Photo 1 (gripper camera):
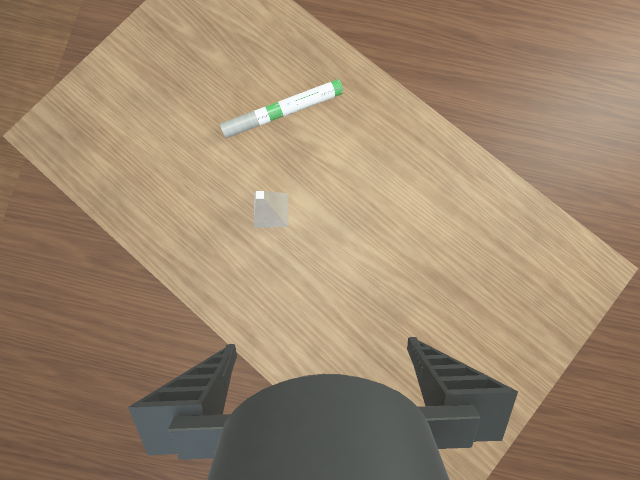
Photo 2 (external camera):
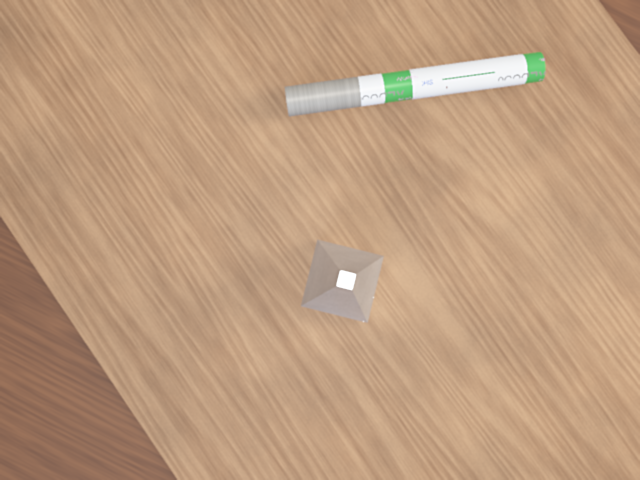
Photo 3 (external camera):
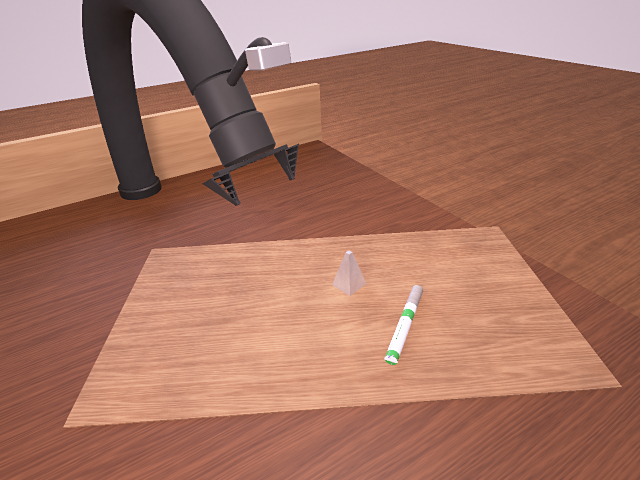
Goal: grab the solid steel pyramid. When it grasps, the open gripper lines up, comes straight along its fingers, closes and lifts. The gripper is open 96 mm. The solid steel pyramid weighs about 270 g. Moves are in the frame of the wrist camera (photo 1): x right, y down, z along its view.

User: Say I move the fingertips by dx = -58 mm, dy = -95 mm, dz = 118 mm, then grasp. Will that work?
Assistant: Yes

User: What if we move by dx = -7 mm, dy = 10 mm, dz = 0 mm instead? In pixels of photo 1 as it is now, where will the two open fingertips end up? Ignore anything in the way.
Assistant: (223, 368) and (394, 361)

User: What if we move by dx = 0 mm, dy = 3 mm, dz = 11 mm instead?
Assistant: (241, 348) and (401, 342)

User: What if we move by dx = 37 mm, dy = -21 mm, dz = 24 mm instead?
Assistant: (304, 303) and (453, 297)

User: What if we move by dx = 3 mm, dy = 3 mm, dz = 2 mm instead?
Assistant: (243, 353) and (411, 346)

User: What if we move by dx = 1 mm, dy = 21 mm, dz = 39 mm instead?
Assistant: (254, 358) and (391, 352)

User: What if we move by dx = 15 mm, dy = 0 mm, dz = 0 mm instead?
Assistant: (263, 349) and (433, 343)

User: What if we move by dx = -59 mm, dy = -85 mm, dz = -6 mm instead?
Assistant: (123, 196) and (301, 189)

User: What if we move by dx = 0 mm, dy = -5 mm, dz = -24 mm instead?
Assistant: (222, 357) and (422, 350)
